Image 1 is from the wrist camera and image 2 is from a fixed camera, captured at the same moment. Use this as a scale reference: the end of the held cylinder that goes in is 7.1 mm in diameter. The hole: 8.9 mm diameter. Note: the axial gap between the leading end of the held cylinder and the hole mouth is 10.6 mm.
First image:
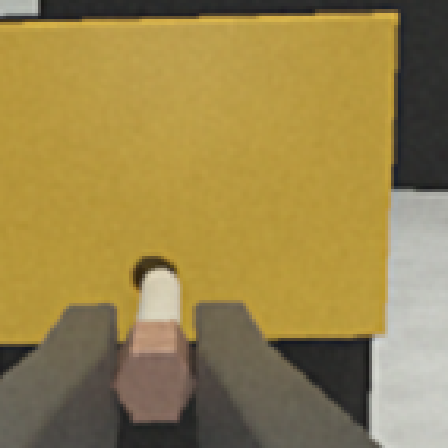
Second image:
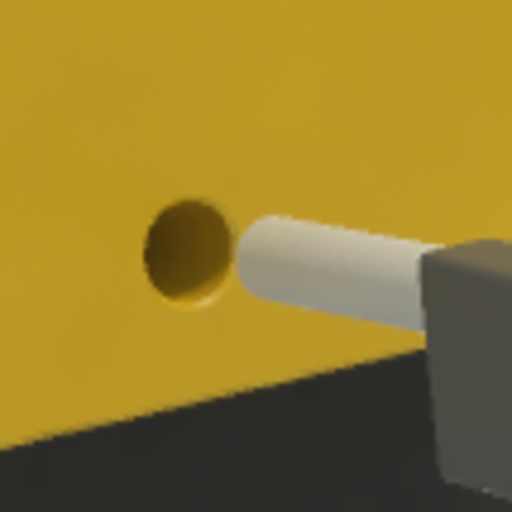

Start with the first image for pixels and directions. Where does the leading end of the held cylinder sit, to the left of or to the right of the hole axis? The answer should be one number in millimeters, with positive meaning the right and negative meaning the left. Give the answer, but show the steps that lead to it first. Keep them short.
Leading end at [160, 287], hole at [153, 278]
Gap along the axis ≈ 10.6 mm
Pushed straight in, it lands at [161, 276]
Its miss has a component of 7.3 px to the right
Scale that way ≈ 5.02 px/mm
Offset = 7.3 / 5.02 = 1.5 mm
Answer: +1.5
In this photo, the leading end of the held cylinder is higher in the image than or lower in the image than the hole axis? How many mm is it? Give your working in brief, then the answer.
Leading end at [160, 287], hole at [153, 278]
Gap along the axis ≈ 10.6 mm
Pushed straight in, it lands at [161, 276]
Its miss has a component of 2.0 px toward the top of the picture
Scale that way ≈ 4.92 px/mm
Offset = 2.0 / 4.92 = 0.4 mm
Answer: higher, 0.4 mm
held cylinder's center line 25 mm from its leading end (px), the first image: [158, 320]
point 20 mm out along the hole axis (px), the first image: [151, 301]
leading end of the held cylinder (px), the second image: [271, 258]
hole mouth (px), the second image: [191, 252]
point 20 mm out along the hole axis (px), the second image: [317, 277]
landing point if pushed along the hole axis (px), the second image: [205, 245]
